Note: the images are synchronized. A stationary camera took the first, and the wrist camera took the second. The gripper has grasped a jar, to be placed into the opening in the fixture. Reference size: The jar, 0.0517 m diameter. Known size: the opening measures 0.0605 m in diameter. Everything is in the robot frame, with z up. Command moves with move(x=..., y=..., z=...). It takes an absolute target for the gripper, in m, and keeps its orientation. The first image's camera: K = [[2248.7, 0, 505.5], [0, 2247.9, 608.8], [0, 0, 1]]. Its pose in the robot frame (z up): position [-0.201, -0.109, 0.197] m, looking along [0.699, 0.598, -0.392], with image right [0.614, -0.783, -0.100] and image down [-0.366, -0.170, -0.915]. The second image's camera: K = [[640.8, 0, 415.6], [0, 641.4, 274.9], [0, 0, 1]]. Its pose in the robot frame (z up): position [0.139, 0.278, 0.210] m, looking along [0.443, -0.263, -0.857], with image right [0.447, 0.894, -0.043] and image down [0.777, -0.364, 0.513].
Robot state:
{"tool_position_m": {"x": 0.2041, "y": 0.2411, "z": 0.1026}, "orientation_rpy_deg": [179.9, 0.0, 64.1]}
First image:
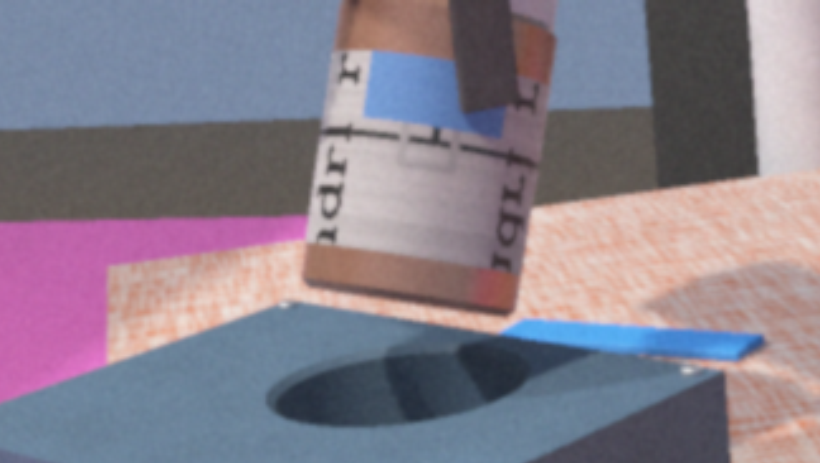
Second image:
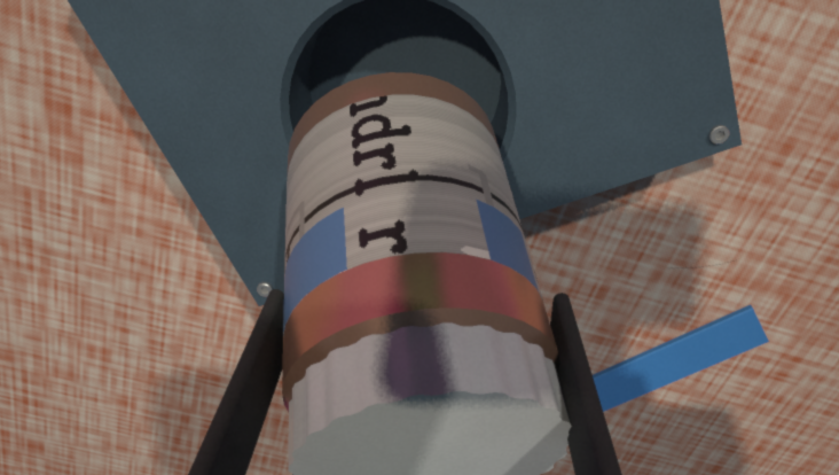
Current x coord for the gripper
0.2041 m

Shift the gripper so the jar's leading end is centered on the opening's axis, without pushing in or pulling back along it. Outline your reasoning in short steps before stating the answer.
Now at {"x": 0.2041, "y": 0.2411, "z": 0.1026}
Move by {"x": -0.0043, "y": 0.0022, "z": 0.0000}
x: 0.2041 - 0.0043 = 0.1998
y: 0.2411 + 0.0022 = 0.2433
z: 0.1026 + 0.0000 = 0.1026
=> move(x=0.1998, y=0.2433, z=0.1026)

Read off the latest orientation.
[179.9, 0.0, 64.1]

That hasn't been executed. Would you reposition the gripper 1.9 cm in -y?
move(x=0.2041, y=0.2221, z=0.1026)
